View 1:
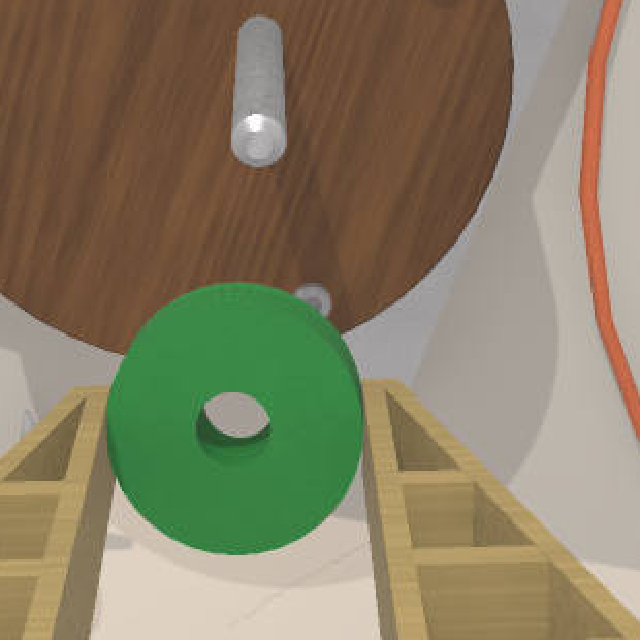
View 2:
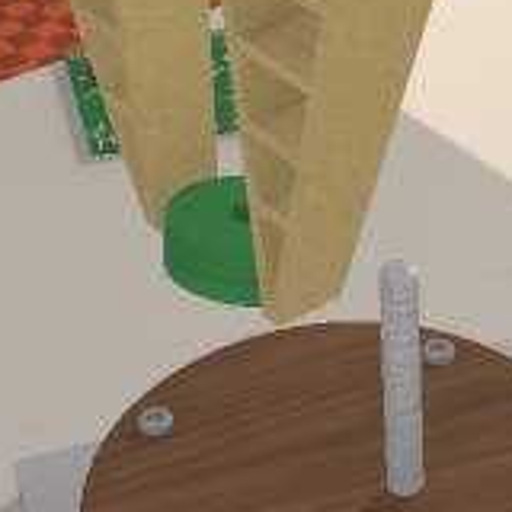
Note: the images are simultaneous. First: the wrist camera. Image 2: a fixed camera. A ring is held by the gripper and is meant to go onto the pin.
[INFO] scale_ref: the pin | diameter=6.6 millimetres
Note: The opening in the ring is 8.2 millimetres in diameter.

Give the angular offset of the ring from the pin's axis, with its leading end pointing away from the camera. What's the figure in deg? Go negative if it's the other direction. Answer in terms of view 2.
-9
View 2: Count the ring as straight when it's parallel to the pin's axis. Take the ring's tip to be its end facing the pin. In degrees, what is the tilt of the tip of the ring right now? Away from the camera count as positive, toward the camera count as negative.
-9°
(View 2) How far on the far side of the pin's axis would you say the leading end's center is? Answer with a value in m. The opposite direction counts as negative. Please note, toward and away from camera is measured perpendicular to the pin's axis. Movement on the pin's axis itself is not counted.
-0.0133
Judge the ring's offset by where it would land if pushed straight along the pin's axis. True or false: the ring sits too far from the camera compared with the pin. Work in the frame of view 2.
False
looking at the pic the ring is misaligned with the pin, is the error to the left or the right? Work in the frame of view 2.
to the left
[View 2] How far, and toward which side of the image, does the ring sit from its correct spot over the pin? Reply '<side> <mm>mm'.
left 23.3mm
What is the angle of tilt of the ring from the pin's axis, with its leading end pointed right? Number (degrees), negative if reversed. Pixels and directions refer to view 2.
-7
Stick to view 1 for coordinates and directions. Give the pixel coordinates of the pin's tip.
(258, 144)
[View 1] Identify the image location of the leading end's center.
(239, 402)
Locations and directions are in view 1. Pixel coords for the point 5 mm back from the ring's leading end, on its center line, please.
(236, 417)
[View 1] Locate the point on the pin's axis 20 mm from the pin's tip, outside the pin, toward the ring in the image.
(257, 207)
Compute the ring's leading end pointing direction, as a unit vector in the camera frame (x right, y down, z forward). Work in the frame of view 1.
[0.04, -0.07, 1.00]
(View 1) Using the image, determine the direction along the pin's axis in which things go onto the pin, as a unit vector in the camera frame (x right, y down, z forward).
[-0.02, -0.24, 0.97]
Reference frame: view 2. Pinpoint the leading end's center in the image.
(253, 263)
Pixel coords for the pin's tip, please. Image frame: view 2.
(398, 265)
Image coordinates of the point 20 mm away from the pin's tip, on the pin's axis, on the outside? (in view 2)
(395, 166)
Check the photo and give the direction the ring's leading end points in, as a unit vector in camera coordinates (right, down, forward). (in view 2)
[-0.10, 0.91, 0.41]
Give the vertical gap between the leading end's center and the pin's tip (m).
0.0120 m
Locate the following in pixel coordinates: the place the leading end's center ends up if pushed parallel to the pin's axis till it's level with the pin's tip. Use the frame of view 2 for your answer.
(258, 323)
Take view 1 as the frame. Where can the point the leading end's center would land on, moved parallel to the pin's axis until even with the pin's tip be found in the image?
(241, 353)
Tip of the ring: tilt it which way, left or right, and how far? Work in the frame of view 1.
4° to the left
